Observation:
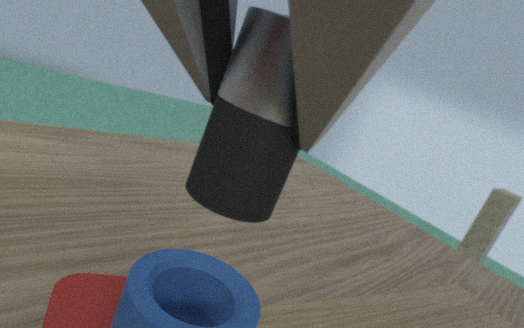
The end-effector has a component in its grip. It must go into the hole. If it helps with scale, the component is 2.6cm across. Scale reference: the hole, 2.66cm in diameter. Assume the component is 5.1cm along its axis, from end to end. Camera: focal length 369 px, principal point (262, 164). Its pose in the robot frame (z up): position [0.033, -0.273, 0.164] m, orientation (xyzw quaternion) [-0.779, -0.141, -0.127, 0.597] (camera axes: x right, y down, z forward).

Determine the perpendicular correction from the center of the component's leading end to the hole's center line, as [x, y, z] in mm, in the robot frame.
[1.1, -0.5, 0.0]

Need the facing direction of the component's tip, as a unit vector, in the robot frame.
[0.00, 0.00, -1.00]

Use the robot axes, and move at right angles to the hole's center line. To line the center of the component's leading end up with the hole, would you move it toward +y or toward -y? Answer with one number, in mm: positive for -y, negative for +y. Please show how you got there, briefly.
Move to the right ≈ 1.1 mm, along [1.00, 0.01, 0.00]
Move further from the camera ≈ -0.5 mm, along [-0.01, 1.00, 0.00]
y: 1.1 × 0.01 + -0.5 × 1.0 = -0.5 mm
Final answer: 0.5

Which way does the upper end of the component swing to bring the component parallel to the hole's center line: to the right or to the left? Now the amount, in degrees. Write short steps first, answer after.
Tip at (228, 199)
30 mm back along its center line: (267, 101)
If it were straight, that would be at (267, 101)
The difference has a component of 0.0 px to the left
At about 3.76 px/mm, that's 0.0 / 3.76 = 0.0 mm
Its upper end leans asin(0.0 / 30) = 0° that way
Final answer: 0°

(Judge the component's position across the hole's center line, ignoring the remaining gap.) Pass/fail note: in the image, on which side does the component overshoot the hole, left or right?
Left

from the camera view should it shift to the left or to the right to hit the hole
to the right

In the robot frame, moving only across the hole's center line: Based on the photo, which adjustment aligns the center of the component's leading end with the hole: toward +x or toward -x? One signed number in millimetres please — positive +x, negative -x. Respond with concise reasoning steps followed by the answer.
Move to the right ≈ 1.1 mm, along [1.00, 0.01, 0.00]
Move further from the camera ≈ -0.5 mm, along [-0.01, 1.00, 0.00]
x: 1.1 × 1.0 + -0.5 × -0.01 = 1.1 mm
Final answer: 1.1

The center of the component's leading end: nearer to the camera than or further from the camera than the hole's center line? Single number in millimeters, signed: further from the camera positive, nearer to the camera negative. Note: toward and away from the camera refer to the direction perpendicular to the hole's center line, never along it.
0.5
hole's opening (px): (197, 289)
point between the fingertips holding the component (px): (262, 119)
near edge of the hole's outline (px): (186, 317)
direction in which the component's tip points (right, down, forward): [-0.37, 0.90, 0.25]
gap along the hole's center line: 31.0 mm
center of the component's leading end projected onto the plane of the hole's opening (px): (194, 286)
